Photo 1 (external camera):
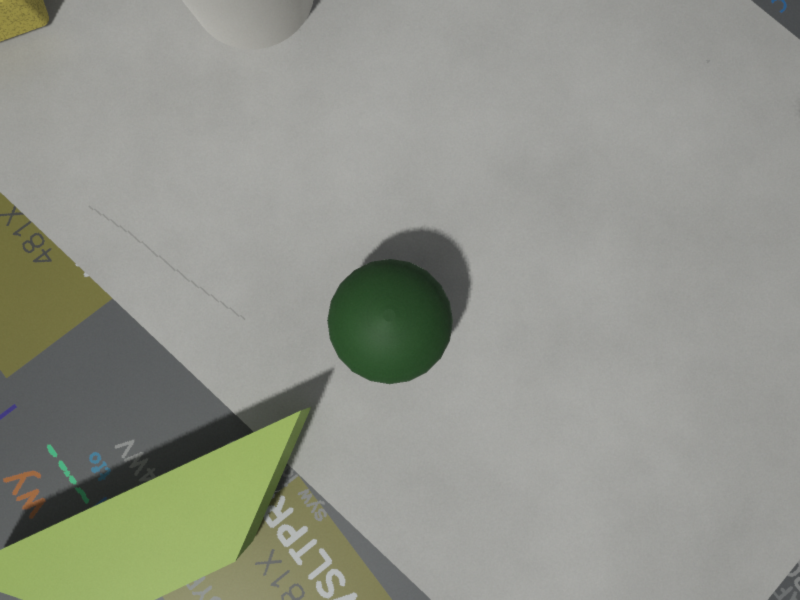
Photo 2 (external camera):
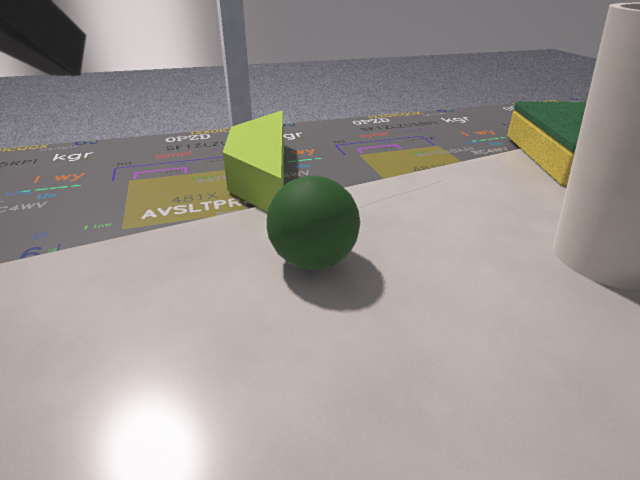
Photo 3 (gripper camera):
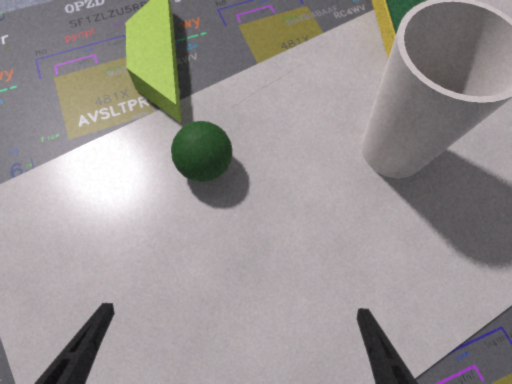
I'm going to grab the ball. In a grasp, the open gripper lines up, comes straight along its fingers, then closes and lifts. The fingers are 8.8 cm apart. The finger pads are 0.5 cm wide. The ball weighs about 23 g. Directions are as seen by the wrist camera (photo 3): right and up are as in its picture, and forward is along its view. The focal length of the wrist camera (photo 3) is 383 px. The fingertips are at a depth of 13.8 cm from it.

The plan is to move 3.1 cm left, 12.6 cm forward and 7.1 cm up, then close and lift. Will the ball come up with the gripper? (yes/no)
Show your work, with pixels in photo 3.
Open fingertips: (135, 149) and (263, 153)
Their height above the table: 2.2 cm
Way in: clear.
The fingers overlap it by 2.0 cm from their tips.
Width at the pads: 4.1 cm
Once gripped, the pads press on it about 5° from head-on.
Weight: about 23 g
Center of mass: (202, 151)
The pads can hold that.
Answer: yes
